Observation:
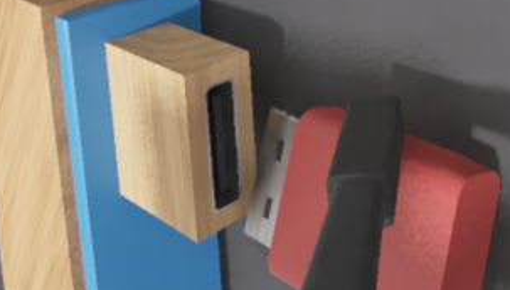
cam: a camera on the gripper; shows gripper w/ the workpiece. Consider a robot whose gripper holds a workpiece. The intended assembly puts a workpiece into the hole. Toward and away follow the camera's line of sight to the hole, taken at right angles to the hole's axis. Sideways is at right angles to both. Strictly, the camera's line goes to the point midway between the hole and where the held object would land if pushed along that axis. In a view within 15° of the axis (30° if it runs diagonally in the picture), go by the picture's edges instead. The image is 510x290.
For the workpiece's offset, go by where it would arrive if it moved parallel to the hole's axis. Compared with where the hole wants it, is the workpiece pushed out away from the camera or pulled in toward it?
Pushed out
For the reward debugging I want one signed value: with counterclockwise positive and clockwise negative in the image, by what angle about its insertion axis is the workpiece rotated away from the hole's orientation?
-19°
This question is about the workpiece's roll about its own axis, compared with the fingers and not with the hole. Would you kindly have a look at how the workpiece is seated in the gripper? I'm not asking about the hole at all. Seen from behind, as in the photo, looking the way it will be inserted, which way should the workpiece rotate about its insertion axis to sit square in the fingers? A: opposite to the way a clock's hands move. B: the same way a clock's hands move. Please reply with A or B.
A
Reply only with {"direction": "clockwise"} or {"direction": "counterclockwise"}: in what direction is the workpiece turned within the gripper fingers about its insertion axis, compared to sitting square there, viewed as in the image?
{"direction": "clockwise"}
